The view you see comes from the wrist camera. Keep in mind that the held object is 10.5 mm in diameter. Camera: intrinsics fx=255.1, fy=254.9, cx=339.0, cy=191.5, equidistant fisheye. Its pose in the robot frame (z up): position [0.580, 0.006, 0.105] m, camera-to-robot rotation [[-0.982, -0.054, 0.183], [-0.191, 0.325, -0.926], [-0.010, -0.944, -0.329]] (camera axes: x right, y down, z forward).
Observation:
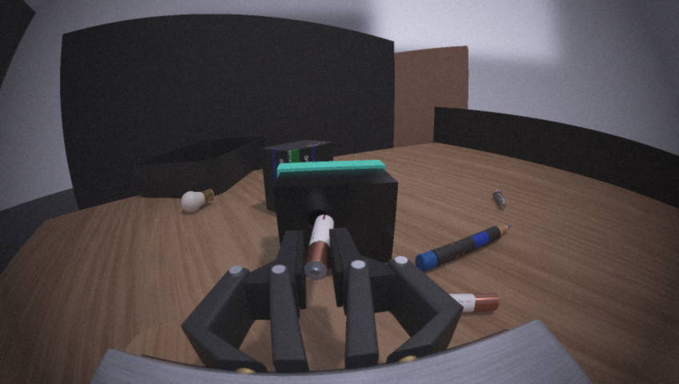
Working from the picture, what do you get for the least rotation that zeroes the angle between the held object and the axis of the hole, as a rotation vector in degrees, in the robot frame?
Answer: [0, 0, 8]

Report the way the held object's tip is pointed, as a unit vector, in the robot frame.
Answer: [0.16, -0.99, 0.01]

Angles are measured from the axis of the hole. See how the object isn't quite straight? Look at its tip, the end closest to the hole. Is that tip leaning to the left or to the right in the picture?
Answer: Right

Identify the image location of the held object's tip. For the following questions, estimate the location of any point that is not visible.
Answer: (324, 223)

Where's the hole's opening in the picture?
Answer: (318, 219)

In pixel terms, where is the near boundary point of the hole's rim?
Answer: (317, 211)

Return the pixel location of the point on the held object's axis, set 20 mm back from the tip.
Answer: (321, 241)

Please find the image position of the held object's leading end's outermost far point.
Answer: (325, 230)

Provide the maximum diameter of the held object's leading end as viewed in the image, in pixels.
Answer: 18

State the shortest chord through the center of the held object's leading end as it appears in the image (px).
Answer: 16

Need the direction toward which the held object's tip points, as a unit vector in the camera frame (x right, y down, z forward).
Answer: [0.03, -0.34, 0.94]

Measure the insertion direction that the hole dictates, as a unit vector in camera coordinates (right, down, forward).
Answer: [-0.11, -0.33, 0.94]

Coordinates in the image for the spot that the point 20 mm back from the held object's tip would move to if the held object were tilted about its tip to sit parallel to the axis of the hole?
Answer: (326, 240)

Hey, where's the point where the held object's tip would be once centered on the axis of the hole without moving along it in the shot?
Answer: (318, 223)

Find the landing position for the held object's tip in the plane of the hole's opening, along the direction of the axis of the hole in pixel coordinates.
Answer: (324, 219)

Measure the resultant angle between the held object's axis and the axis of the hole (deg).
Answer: 8
